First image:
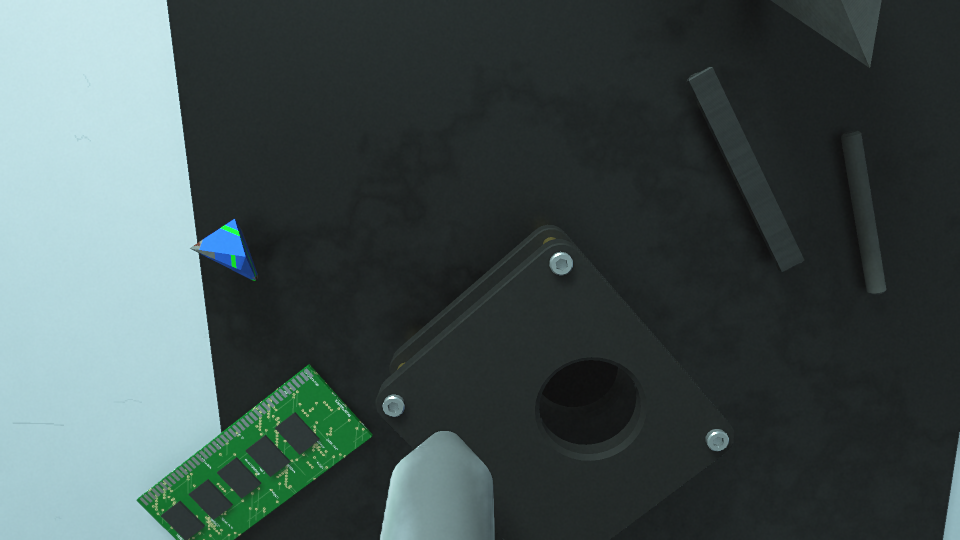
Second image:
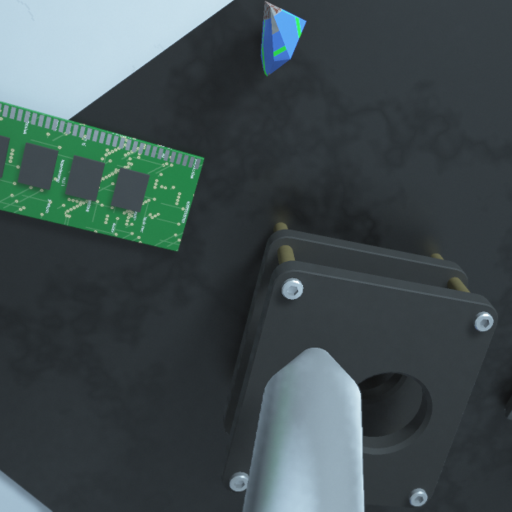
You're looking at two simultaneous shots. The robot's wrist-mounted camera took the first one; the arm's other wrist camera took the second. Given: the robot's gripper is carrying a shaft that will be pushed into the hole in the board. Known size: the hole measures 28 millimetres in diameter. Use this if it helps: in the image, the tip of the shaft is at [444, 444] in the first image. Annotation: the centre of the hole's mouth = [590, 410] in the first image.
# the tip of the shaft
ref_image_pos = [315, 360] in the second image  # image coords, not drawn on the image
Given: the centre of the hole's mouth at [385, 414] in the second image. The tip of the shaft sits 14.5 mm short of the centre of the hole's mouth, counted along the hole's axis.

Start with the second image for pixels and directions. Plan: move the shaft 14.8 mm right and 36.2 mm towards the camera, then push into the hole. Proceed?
No. That move goes the wrong way. Tilt the shaft's tail end 12° right and 4° towards the camera, pivoting on its leading end. Shift the shaft 14.8 mm right and 36.2 mm away from the camera. Then slide it straight in.
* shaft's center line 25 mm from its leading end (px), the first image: [439, 522]
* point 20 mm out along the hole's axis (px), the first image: [604, 446]
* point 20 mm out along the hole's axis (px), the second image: [402, 460]
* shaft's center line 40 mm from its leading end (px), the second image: [305, 492]
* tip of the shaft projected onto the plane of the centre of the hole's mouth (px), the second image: [308, 332]
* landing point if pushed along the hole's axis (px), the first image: [448, 418]
